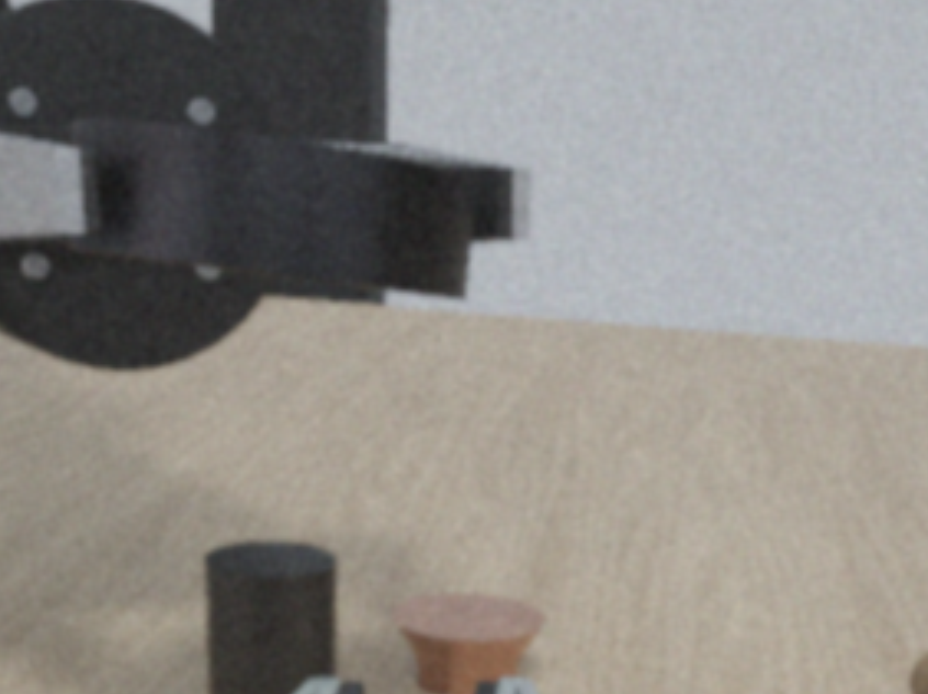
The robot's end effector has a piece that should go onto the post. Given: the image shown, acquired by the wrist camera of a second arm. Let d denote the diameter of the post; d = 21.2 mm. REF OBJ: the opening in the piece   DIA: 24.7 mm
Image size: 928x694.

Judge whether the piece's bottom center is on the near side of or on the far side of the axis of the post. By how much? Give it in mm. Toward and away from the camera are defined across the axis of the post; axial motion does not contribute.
0.6 mm to the near side
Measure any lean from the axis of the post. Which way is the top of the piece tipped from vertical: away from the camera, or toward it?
away
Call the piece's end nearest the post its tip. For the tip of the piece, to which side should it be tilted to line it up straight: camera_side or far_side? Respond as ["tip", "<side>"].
["tip", "far_side"]
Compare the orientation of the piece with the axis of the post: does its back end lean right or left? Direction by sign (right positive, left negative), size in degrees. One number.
5
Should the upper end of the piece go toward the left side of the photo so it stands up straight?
Yes
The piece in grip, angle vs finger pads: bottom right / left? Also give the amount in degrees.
7° left
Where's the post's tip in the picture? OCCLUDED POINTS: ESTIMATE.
(271, 558)
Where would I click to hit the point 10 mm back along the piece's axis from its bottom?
(276, 208)
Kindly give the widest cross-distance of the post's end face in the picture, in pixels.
133
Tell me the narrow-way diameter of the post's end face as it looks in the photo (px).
36
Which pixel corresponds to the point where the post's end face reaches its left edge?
(204, 557)
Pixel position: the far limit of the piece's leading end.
(270, 276)
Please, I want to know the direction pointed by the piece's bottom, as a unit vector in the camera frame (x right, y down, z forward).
[-0.12, 0.97, 0.22]
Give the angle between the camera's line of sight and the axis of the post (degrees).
74
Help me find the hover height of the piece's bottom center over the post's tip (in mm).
44.9
